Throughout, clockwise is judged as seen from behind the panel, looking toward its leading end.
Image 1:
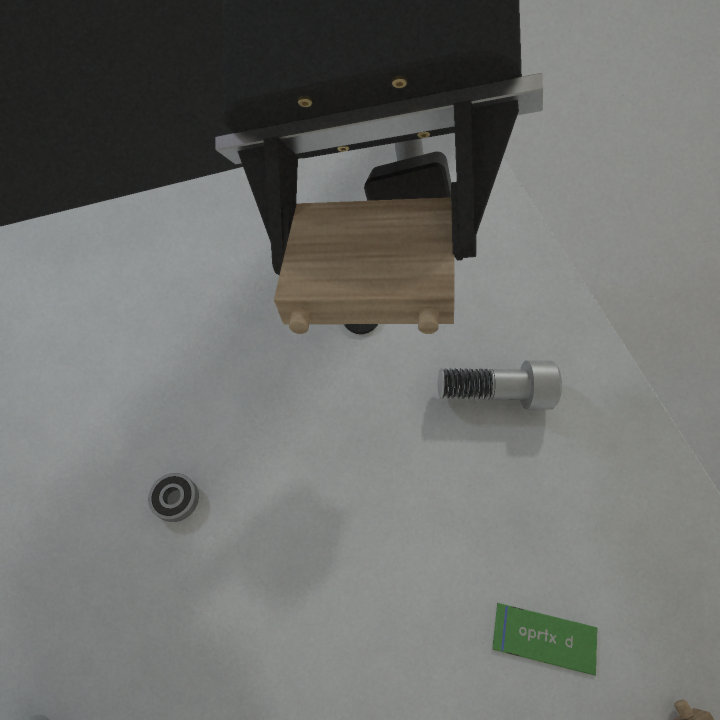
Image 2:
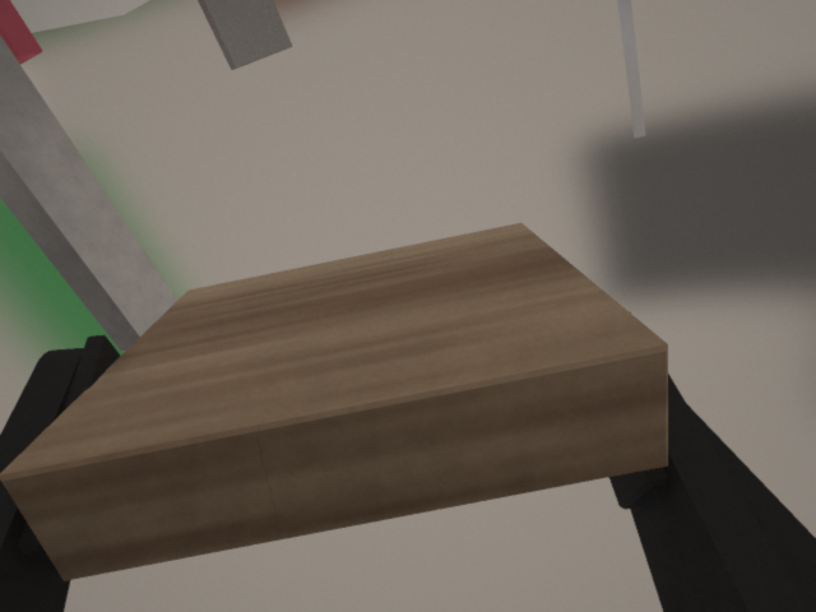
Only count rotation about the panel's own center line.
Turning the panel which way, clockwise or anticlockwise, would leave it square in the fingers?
clockwise
